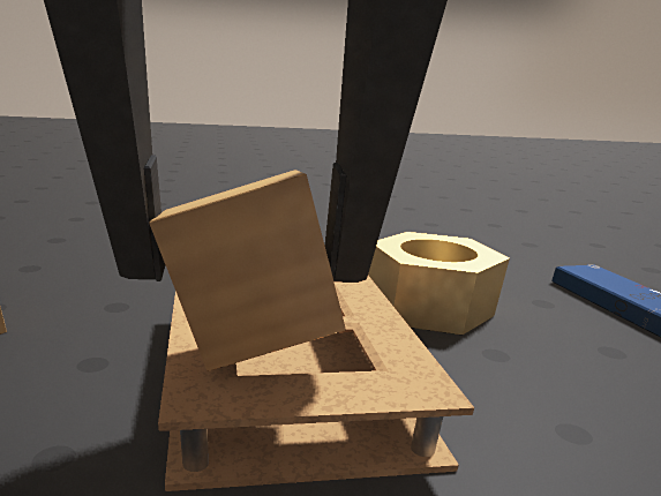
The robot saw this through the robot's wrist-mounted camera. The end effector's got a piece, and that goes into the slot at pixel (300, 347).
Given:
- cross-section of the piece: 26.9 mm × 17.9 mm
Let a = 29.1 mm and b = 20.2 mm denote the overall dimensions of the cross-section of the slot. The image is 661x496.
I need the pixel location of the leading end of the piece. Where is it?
(274, 335)

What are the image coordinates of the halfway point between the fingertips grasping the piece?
(246, 273)

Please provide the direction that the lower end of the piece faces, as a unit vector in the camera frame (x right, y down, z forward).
[0.27, 0.87, 0.40]

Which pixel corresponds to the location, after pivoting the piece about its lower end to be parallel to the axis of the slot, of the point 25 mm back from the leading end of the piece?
(278, 208)

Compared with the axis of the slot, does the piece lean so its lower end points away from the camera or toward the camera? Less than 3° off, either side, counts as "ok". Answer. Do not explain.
toward

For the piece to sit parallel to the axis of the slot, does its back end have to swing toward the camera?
yes

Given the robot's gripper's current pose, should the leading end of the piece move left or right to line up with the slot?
right

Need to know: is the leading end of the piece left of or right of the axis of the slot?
left

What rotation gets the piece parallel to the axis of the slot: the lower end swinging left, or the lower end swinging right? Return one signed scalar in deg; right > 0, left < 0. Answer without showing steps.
-18.5

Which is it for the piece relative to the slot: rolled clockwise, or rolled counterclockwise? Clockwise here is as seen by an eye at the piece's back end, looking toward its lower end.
clockwise

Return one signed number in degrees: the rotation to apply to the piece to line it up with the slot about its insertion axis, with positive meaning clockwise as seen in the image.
-2.8

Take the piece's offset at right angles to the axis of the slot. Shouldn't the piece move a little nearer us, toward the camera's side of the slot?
No

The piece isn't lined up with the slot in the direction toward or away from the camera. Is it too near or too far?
Too near
